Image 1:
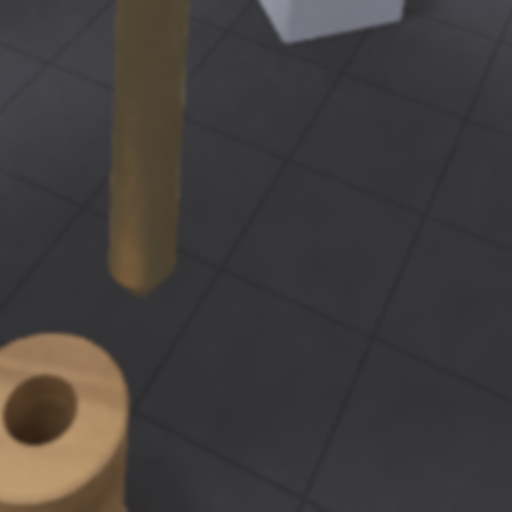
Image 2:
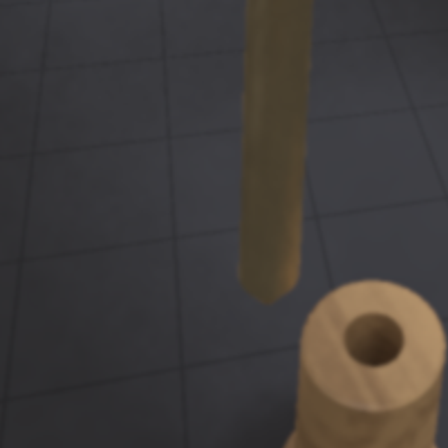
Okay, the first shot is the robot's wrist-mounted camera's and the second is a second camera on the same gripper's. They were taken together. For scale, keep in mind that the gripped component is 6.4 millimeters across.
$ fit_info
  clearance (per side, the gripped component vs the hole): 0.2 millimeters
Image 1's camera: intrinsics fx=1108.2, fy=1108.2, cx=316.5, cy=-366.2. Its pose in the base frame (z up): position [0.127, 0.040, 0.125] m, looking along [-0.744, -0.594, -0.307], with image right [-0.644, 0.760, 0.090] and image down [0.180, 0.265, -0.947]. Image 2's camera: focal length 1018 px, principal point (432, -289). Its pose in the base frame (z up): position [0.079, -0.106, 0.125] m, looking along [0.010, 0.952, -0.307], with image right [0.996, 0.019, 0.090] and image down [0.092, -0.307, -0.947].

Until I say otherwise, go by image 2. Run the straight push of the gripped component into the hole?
Not yet. Shift the gripped component 11.9 mm right and 0.6 mm toward the camera. Then guide it straight in.
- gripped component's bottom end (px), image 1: (140, 291)
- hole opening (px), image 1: (40, 409)
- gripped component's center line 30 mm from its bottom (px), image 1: (151, 32)
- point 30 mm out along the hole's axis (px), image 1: (45, 146)
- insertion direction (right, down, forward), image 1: [-0.09, 0.95, 0.31]
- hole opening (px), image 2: (374, 338)
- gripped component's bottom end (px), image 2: (268, 299)
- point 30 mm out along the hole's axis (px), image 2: (395, 115)
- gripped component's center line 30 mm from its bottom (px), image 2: (276, 73)
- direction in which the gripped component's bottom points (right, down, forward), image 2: [-0.08, 0.94, 0.33]
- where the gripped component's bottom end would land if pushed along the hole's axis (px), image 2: (266, 330)
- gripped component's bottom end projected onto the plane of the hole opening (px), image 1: (139, 325)
